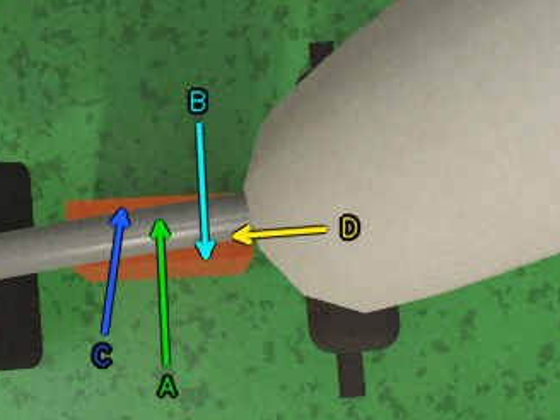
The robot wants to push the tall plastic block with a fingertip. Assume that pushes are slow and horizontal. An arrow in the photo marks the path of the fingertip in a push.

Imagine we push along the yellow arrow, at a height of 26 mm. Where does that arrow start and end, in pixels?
From (324, 229) to (235, 236)

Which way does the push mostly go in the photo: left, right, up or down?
left

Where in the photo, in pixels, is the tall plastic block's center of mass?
(162, 241)

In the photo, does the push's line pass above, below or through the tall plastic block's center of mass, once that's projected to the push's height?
Through it

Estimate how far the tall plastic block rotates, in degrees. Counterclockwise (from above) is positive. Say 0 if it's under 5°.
0
